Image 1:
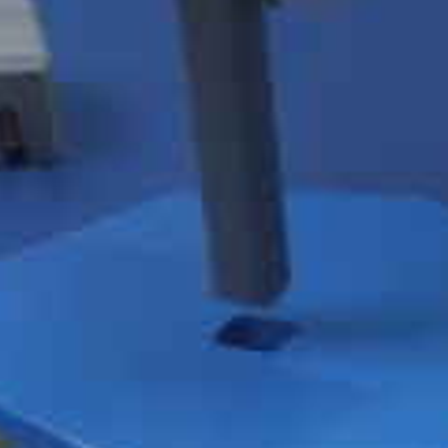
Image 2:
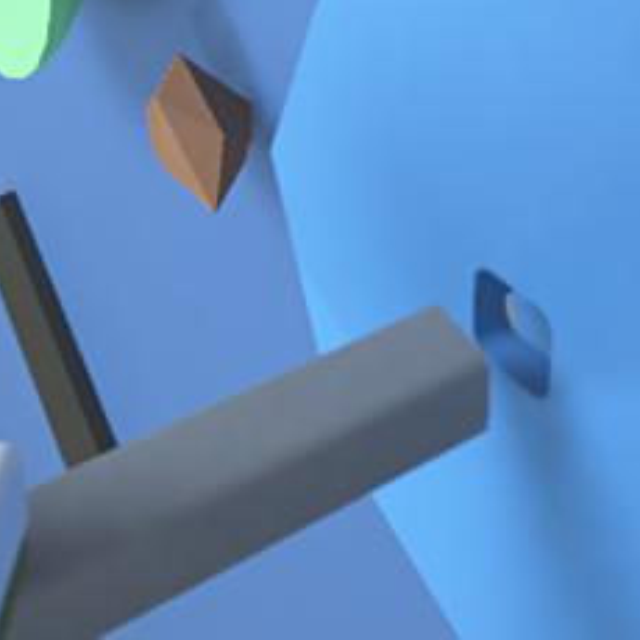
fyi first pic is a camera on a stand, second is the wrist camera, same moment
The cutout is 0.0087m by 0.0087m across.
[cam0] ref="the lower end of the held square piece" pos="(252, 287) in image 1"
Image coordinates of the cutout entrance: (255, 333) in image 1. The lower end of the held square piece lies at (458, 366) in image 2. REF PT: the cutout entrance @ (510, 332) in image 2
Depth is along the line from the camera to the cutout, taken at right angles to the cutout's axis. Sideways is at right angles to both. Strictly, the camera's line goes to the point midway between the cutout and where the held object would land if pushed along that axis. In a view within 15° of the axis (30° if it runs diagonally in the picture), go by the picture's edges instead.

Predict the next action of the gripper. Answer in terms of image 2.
Tilt the held square piece's back end 5° down in the image and 5° toward the camera, pivoting on its tip. Then slide it straight in.
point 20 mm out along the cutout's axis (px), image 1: (243, 173)
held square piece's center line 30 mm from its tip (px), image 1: (224, 47)
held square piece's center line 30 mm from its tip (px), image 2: (92, 547)
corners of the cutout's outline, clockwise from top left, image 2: (474, 258), (553, 319), (548, 409), (471, 343)
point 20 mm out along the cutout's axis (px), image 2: (314, 455)
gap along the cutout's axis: 5.9 mm
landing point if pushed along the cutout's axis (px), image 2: (511, 333)
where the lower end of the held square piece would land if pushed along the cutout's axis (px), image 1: (256, 333)
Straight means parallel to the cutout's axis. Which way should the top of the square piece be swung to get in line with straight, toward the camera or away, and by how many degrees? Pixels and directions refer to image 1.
Away from the camera, 7°
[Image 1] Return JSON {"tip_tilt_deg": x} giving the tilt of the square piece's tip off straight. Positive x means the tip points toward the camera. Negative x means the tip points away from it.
{"tip_tilt_deg": -7}
